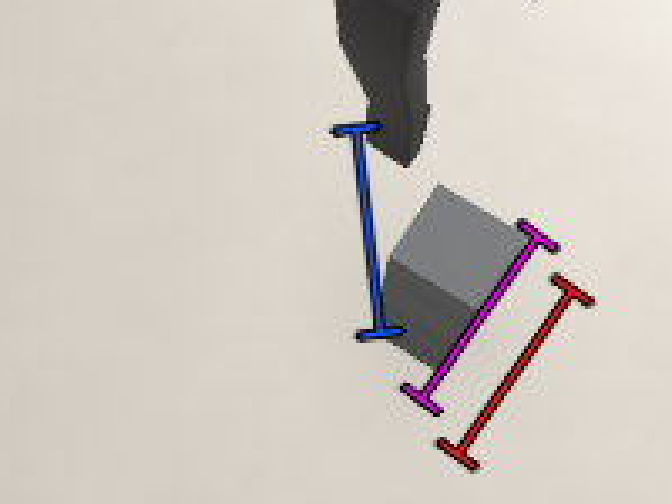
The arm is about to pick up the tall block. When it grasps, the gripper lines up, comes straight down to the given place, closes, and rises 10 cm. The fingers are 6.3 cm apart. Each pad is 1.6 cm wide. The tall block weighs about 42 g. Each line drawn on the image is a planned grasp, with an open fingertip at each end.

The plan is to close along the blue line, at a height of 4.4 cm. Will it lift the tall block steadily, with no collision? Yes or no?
No
